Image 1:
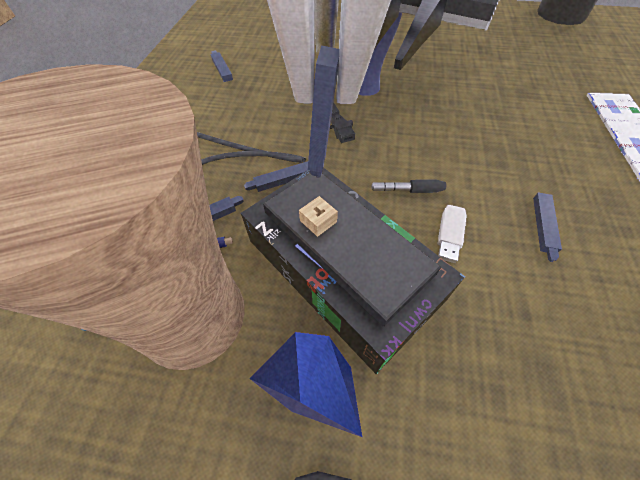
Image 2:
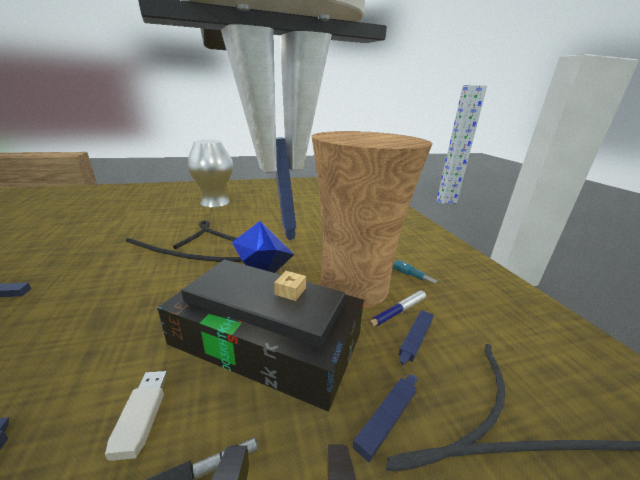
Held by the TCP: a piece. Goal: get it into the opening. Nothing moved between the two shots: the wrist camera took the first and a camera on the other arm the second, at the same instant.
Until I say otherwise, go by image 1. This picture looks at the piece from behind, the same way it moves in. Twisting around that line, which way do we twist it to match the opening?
Clockwise.
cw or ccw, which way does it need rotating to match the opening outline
cw
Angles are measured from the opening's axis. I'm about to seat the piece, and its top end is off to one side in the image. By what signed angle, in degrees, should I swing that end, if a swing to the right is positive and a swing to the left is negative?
-5°
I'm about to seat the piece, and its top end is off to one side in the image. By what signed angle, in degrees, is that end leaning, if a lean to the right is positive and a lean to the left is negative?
5°
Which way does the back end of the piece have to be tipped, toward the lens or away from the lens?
Away from the lens
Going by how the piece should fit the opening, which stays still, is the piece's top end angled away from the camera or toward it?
The top end is angled 5 degrees toward the camera.
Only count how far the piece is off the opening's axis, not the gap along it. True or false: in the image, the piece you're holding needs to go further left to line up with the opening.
False
